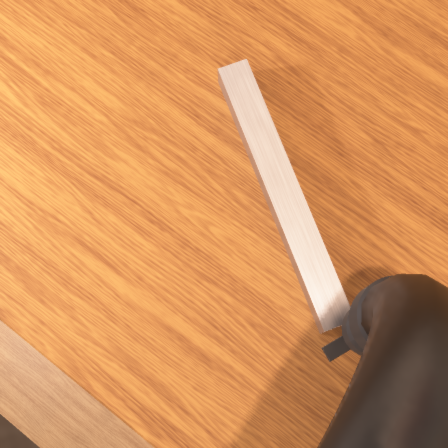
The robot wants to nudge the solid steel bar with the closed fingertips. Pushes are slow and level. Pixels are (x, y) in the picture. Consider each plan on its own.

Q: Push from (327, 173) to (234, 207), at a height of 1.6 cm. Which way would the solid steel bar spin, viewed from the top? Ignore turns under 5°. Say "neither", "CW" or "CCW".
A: CCW

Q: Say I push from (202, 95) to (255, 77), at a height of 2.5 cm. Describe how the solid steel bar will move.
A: It slides, and turns clockwise by about 15° (seen from above).

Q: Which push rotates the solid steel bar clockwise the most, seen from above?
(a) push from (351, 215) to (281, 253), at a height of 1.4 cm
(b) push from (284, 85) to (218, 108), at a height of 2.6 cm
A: (a)

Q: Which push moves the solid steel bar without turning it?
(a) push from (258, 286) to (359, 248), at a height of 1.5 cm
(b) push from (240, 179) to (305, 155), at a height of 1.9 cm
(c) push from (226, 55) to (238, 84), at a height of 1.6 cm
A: (c)

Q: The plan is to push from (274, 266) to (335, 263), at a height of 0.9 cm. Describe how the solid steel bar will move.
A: It slides, and turns counterclockwise by about 20° (seen from above).

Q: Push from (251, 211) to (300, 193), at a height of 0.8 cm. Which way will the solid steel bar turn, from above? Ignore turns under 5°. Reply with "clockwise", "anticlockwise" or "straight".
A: anticlockwise

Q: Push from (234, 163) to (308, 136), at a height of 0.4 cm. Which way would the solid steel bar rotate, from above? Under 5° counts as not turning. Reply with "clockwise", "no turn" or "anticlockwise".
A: clockwise
